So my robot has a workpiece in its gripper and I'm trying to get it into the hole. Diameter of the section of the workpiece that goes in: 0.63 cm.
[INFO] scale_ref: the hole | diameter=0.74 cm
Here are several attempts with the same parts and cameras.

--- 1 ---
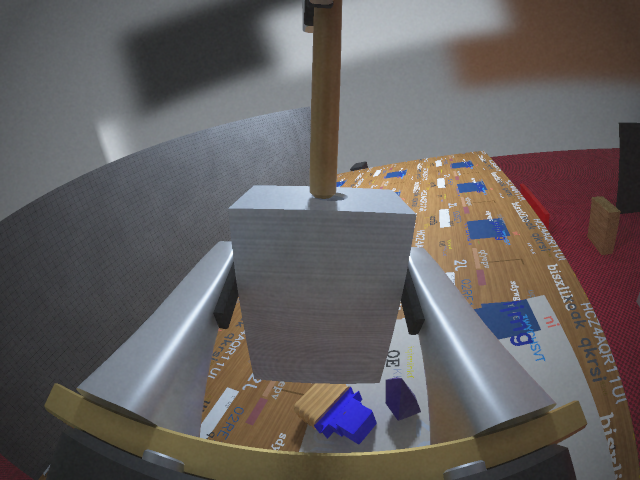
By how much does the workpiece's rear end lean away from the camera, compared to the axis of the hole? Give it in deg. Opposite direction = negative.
0.0
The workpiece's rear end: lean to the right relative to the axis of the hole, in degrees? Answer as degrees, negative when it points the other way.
0.0
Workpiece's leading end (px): (322, 196)
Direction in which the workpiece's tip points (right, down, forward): [-0.03, 0.92, 0.40]

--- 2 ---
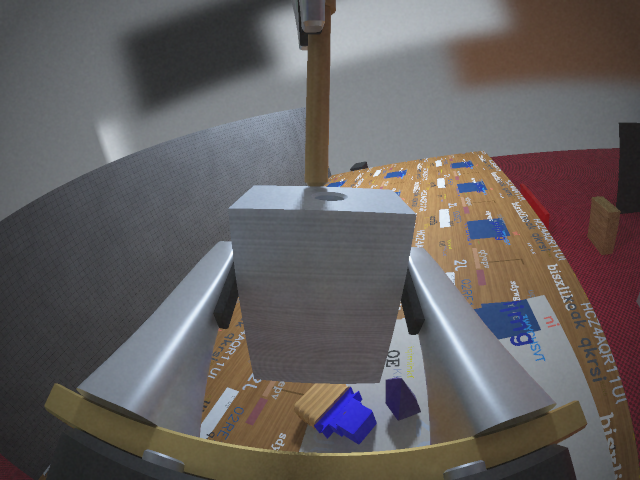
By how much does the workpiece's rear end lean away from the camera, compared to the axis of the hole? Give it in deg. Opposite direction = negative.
8.0
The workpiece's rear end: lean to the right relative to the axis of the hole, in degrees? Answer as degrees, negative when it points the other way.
-0.5
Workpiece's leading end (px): (316, 186)
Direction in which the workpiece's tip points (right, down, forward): [-0.02, 0.96, 0.27]

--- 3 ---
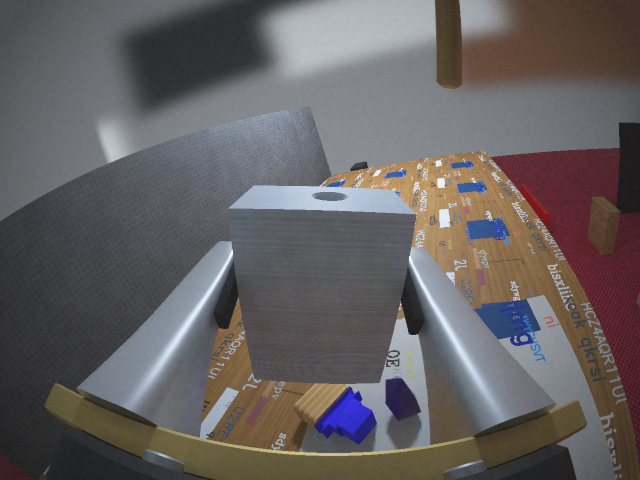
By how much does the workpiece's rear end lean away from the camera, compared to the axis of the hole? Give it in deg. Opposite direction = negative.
1.8
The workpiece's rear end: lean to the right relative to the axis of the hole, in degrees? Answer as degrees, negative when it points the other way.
-0.5
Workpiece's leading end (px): (449, 86)
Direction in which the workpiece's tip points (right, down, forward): [-0.03, 0.93, 0.37]

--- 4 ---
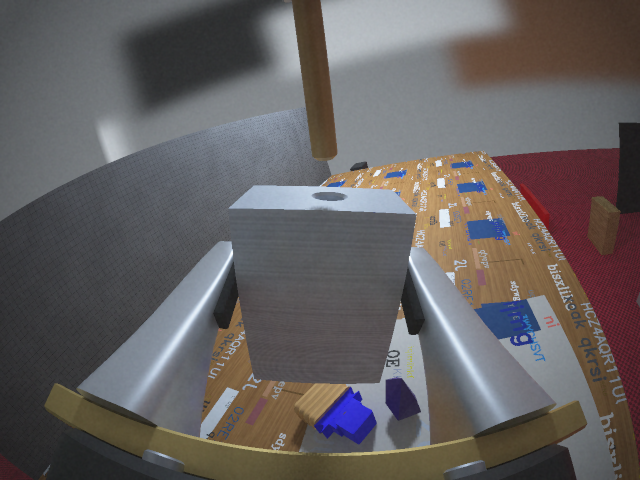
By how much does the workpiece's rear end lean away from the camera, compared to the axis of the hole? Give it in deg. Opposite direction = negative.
-10.2
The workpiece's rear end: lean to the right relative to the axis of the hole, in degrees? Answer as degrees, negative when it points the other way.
-7.5
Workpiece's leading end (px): (325, 158)
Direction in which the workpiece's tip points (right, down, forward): [0.11, 0.83, 0.55]

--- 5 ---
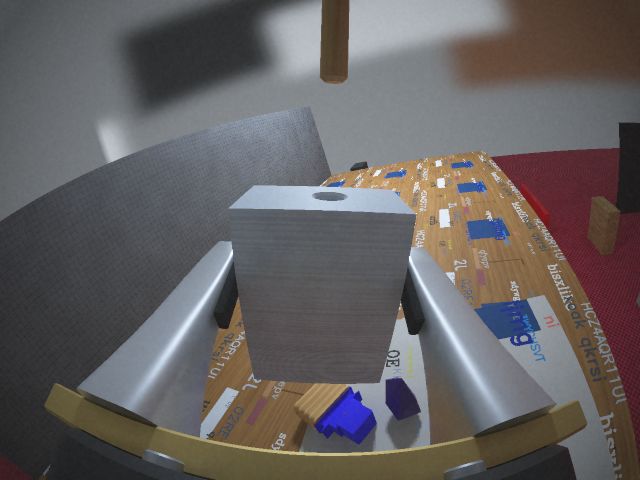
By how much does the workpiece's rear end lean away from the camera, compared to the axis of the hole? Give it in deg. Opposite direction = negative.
0.0
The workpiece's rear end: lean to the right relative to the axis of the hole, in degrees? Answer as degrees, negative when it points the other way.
0.0
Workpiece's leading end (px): (333, 82)
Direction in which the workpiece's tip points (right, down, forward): [-0.03, 0.92, 0.40]

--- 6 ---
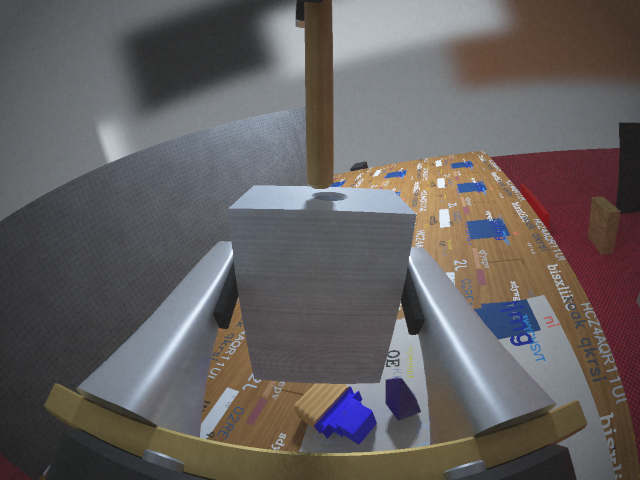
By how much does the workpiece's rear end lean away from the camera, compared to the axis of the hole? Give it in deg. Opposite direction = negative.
-0.2
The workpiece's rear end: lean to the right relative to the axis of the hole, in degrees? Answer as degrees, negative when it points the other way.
-2.1
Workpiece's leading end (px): (320, 187)
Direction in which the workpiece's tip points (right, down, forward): [0.01, 0.92, 0.40]

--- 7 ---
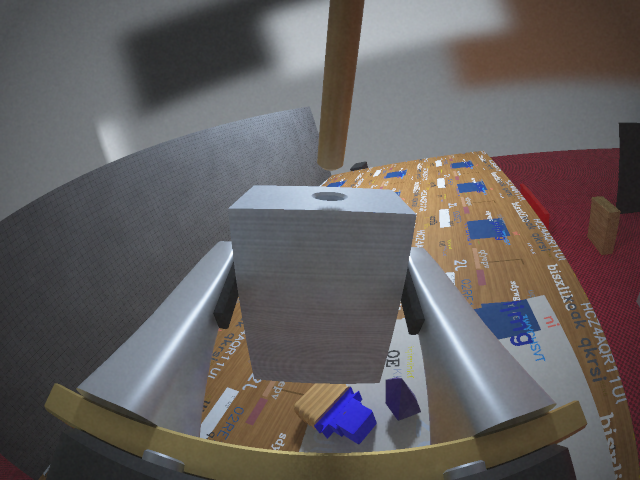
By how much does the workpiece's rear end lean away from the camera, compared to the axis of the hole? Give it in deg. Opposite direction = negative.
-23.8
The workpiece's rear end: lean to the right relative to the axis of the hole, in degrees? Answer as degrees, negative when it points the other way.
3.4
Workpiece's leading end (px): (329, 166)
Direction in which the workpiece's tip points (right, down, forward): [-0.07, 0.67, 0.74]

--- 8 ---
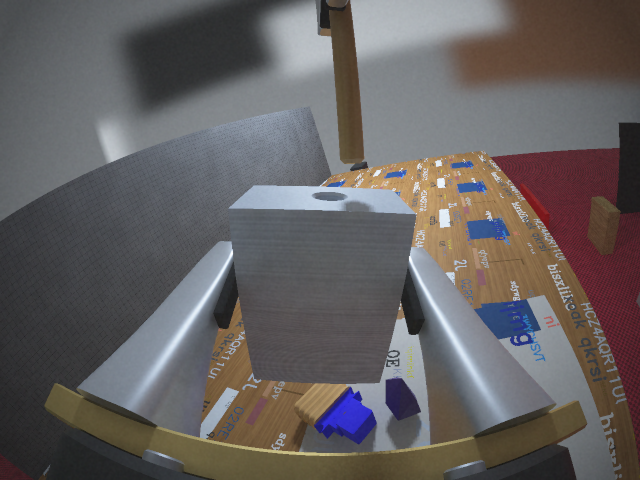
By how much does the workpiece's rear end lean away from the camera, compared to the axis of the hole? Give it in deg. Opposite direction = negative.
9.1
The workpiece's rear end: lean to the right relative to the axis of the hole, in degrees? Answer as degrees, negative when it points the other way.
-5.7
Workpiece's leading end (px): (352, 163)
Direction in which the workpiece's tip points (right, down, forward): [0.06, 0.97, 0.24]
